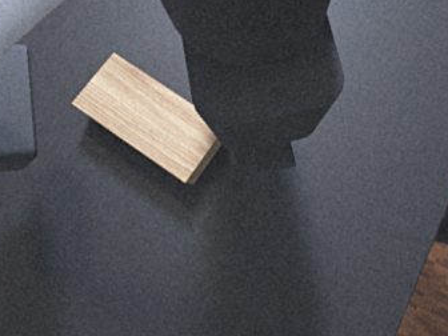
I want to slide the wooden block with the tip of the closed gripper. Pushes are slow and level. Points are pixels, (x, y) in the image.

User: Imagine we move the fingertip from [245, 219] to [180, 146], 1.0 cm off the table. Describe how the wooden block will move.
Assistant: It slides along with almost no turn.
